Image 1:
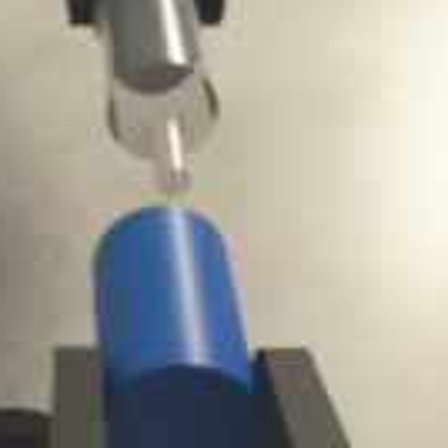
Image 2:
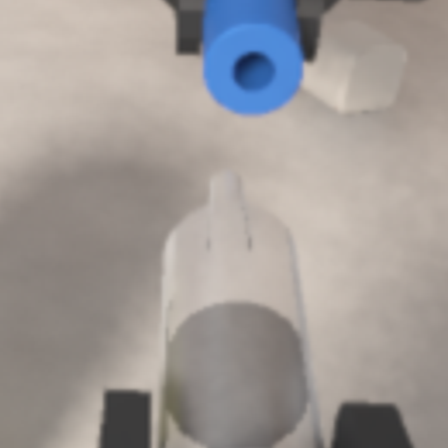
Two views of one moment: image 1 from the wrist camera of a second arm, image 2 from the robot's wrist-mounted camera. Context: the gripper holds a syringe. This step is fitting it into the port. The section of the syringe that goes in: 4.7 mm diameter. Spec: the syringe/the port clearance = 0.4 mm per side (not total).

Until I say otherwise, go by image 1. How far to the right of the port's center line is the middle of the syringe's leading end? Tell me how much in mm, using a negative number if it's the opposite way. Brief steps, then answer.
Tip at [174, 182], port at [159, 261]
Gap along the axis ≈ 22.5 mm
Pushed straight in, it lands at [192, 296]
Its miss has a component of 27.5 px to the right
Scale that way ≈ 10.62 px/mm
Offset = 27.5 / 10.62 = 2.6 mm
=> +2.6

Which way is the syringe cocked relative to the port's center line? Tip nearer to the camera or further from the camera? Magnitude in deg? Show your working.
Tip at [174, 182]
30 mm back along its center line: [154, 64]
If it were straight, that would be at [156, 72]
The difference has a component of 7.9 px nearer to the camera
At about 7.08 px/mm, that's 7.9 / 7.08 = 1.1 mm
Its tail end leans asin(1.1 / 30) = 2° that way, so its tip points further from the camera
=> further, 2 degrees

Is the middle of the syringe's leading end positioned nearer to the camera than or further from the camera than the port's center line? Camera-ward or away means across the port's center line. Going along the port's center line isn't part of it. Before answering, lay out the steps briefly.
Image 1: tip at [174, 182], port at [159, 261]
Image 2: tip at [226, 185], port at [253, 72]
Let g be the gap along the axis, d the offset away from image 1's camera, and s the offset to the right in image 1
s ≈ 2.6 mm
In image 1 it looks 8.5 mm out along the axis: 0.54 g - 0.84 d + 0.02 s = 8.5
In image 2 it looks 12.4 mm out along the axis: 0.42 g + 0.86 d - 0.3 s = 12.4
Solving: g = 22.4 mm, d = 4.4 mm
=> further
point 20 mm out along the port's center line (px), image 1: [147, 161]
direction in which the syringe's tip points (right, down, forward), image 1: [-0.01, 0.61, -0.80]
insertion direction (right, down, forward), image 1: [-0.02, 0.58, -0.82]
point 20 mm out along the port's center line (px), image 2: [258, 146]
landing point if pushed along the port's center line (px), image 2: [224, 98]
